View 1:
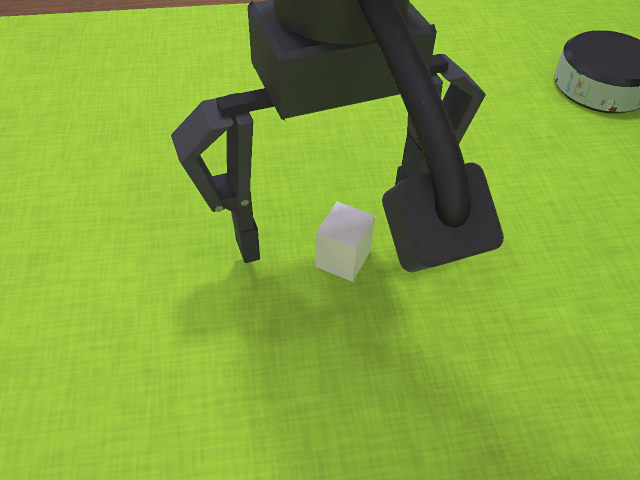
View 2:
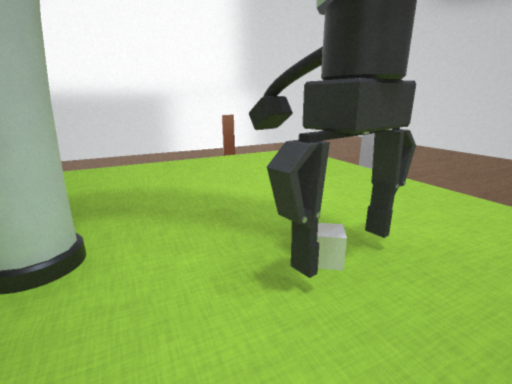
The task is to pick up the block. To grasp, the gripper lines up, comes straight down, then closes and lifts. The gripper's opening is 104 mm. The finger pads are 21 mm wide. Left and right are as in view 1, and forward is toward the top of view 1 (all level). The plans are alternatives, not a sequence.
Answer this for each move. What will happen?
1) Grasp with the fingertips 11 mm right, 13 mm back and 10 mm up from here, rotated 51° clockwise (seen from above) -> It's held firmly, and lifts cleanly.
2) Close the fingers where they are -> It slips out as the fingers close.
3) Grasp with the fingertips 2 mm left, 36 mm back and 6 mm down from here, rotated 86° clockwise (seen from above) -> It slips out as the fingers close.
